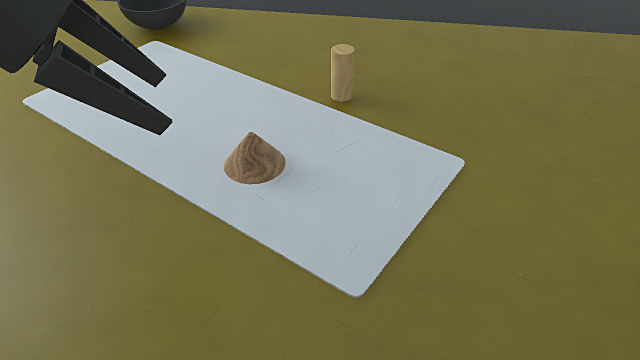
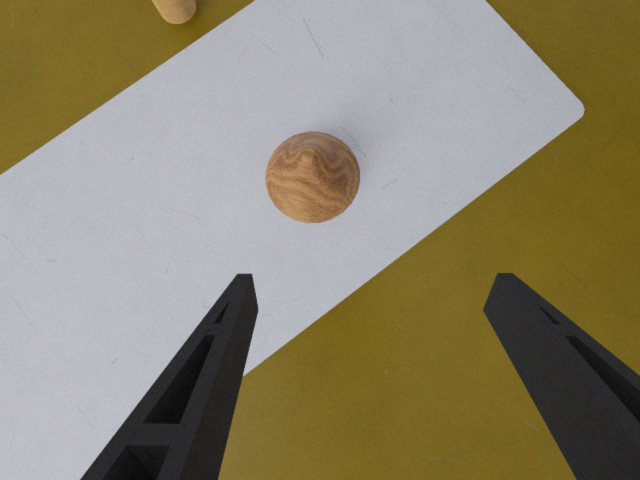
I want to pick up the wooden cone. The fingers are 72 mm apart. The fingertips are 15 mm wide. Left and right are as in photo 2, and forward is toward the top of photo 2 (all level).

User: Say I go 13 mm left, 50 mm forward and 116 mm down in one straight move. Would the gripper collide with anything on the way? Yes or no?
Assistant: Yes
